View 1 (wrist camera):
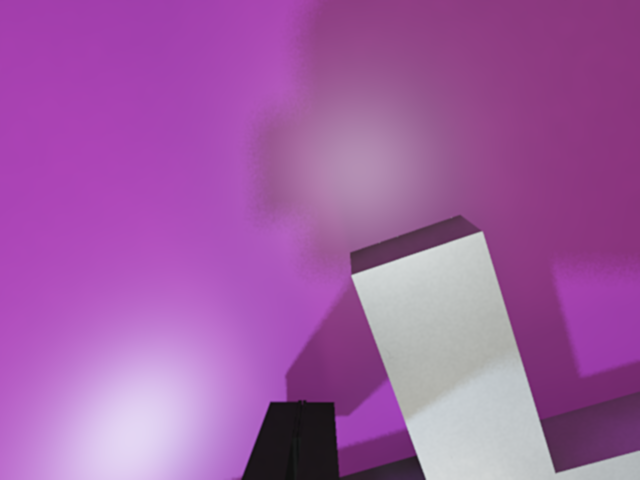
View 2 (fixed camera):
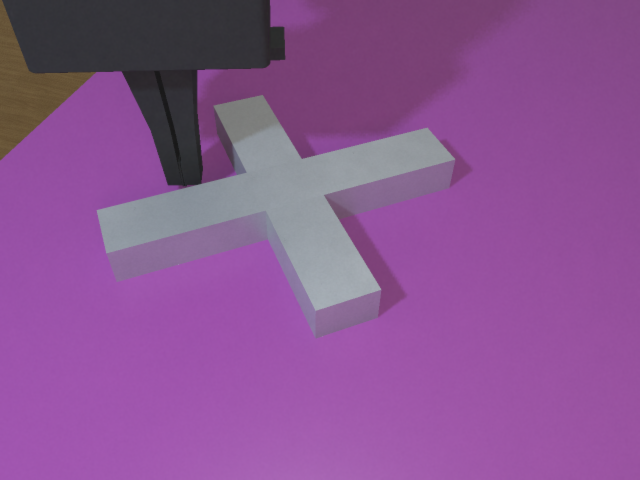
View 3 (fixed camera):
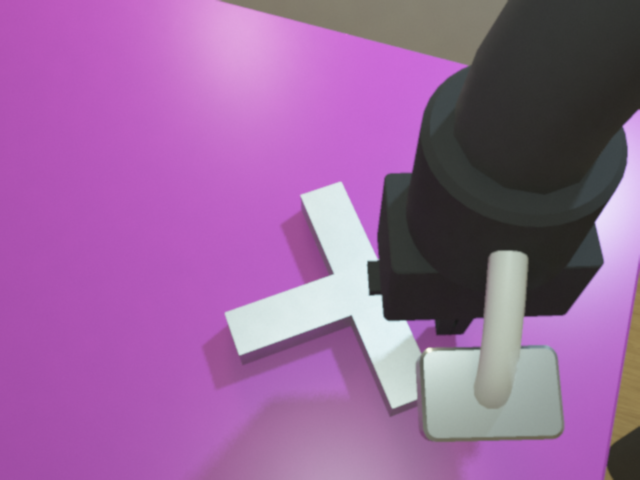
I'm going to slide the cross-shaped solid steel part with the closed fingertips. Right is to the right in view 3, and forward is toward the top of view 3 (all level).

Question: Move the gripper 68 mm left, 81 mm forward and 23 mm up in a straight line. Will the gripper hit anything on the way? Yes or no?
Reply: Yes
